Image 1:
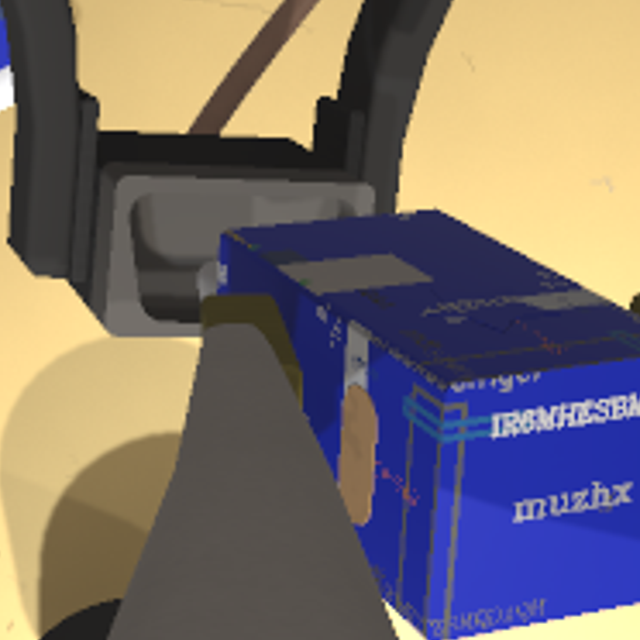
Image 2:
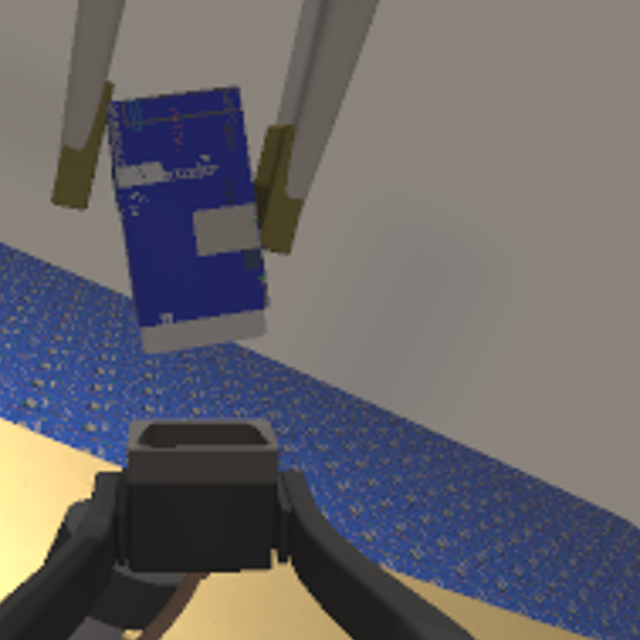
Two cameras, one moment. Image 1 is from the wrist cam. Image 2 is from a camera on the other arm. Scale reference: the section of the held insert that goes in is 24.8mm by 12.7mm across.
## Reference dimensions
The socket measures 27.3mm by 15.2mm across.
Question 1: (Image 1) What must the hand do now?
Swing the held insert's rear end 8 degrees left and 3 degrees up in the image, pivoting on its leading end. Roll it 5 degrees clockwise, as seen from its rear end. Then slide it straight in.
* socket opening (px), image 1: (241, 259)
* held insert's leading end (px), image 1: (300, 306)
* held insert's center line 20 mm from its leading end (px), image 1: (394, 372)
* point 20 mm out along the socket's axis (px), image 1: (296, 307)
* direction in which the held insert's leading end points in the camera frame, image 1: [-0.38, -0.29, 0.88]
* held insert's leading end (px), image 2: (202, 340)
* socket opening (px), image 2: (201, 434)
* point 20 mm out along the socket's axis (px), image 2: (203, 342)
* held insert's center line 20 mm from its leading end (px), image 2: (188, 243)
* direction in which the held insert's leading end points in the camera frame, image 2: [0.14, 0.97, 0.22]
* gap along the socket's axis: 20.5 mm
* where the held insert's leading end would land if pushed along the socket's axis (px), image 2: (201, 434)
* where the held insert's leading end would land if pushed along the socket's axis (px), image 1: (242, 257)
